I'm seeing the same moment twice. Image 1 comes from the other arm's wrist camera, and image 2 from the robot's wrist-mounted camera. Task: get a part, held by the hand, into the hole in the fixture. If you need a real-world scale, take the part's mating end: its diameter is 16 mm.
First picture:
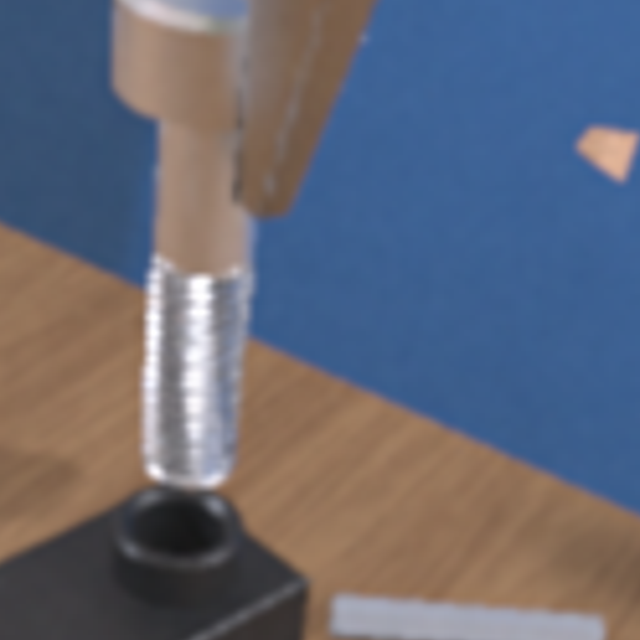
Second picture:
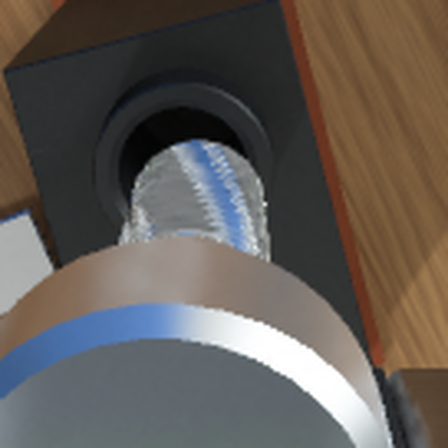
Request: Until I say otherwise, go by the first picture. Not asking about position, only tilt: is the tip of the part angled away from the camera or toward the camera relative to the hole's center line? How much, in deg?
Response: 1° toward
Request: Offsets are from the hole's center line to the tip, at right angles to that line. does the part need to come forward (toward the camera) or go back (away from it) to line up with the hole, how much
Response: back, 2.0 mm
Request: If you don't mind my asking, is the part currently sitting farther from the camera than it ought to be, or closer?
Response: closer
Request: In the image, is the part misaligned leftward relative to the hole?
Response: No
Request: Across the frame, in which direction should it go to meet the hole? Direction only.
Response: left
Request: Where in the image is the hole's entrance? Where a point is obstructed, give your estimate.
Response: x=178, y=521
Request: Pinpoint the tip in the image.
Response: x=188, y=461
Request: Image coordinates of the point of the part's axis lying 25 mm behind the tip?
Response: x=197, y=338
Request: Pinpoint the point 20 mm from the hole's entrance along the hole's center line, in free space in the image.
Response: x=183, y=431
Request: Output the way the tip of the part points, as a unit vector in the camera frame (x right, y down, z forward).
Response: [-0.07, 0.78, 0.63]
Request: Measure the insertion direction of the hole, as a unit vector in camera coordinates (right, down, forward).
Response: [-0.06, 0.77, 0.63]
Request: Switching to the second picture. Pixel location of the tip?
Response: x=198, y=203
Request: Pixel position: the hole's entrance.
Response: x=183, y=173
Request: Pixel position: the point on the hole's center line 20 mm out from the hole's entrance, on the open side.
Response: x=177, y=215
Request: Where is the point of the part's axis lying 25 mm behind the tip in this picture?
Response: x=192, y=264
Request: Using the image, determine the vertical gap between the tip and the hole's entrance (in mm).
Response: 15.2
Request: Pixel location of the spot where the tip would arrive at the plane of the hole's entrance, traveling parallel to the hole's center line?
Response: x=201, y=172
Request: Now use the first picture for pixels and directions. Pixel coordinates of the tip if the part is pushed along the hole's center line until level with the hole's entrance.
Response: x=184, y=529
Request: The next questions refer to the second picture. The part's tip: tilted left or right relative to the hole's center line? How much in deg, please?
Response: 0°
